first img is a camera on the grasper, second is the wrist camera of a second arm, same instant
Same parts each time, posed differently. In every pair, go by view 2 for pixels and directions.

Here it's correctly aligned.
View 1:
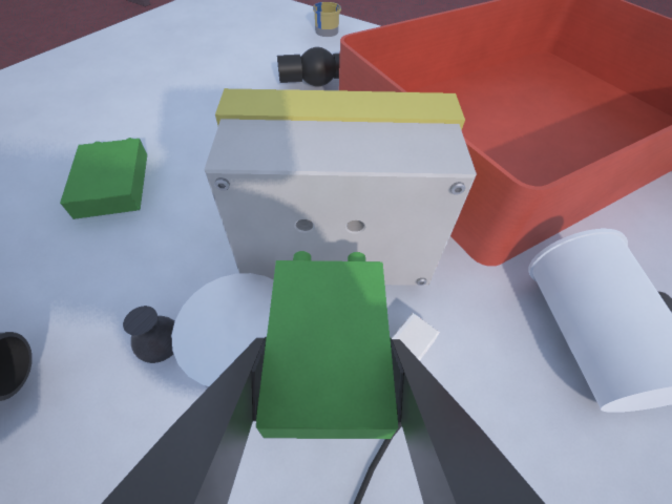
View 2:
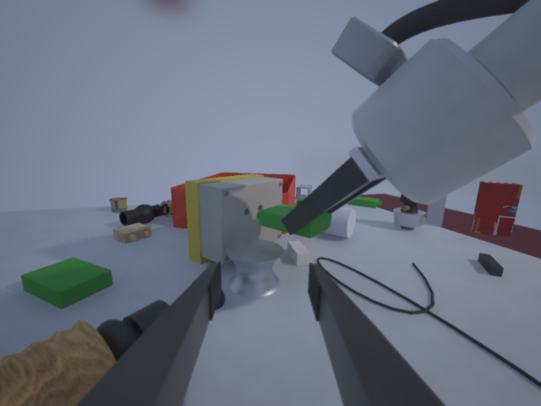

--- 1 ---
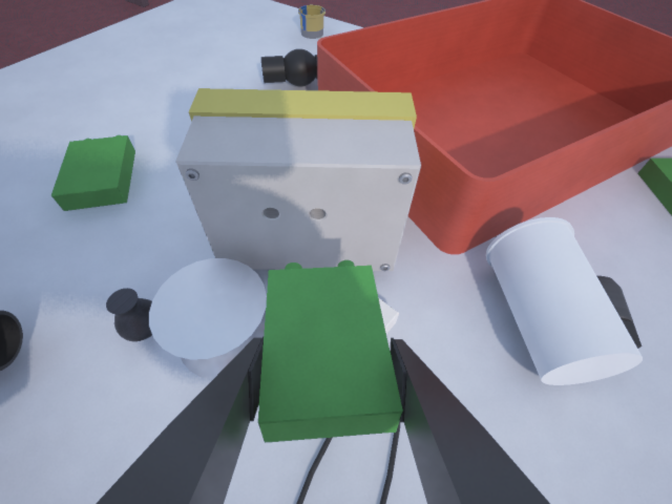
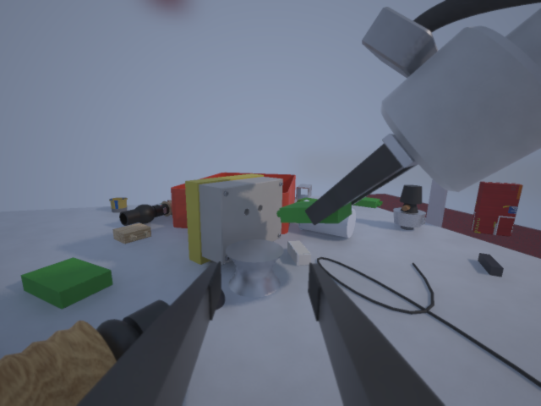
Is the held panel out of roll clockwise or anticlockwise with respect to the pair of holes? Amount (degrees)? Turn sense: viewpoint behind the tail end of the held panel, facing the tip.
0°
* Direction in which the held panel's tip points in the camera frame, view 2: [-0.83, 0.03, 0.56]
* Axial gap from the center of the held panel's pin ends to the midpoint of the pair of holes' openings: 29.7 mm

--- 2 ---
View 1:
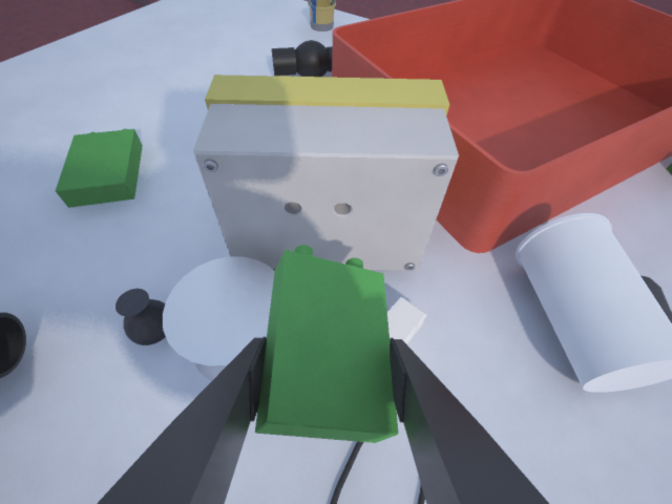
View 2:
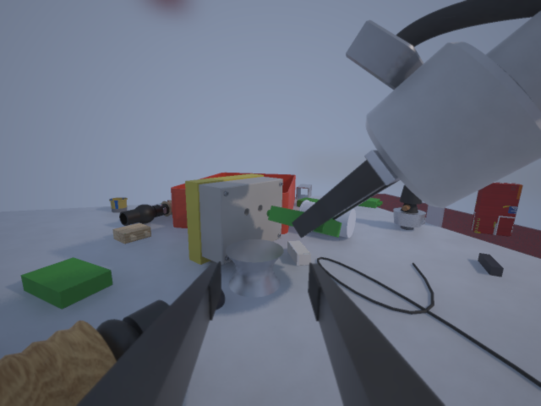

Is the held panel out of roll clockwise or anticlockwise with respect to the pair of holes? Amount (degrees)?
21° clockwise
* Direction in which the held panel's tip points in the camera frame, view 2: [-0.79, -0.15, 0.59]
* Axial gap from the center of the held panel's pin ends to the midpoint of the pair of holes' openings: 23.2 mm

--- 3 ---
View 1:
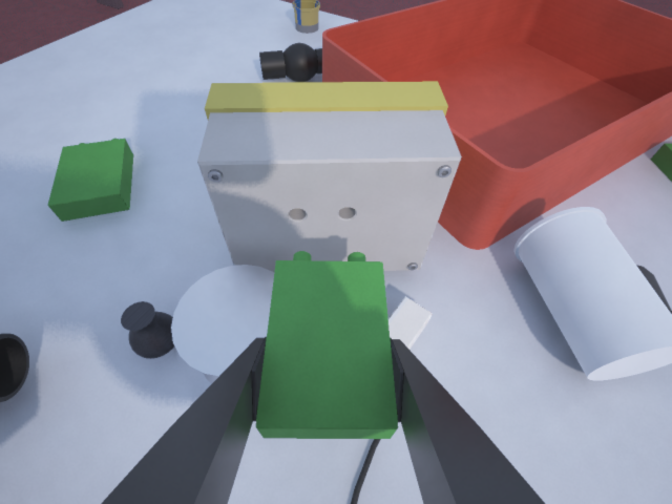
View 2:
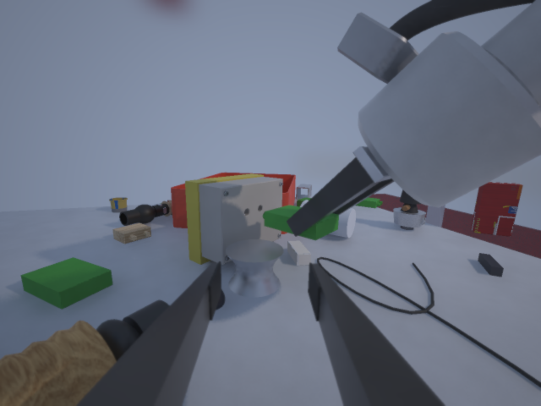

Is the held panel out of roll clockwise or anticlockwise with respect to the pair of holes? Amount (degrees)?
0°
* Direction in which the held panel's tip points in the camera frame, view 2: [-0.76, -0.15, 0.64]
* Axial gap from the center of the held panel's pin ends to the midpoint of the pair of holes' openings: 22.1 mm
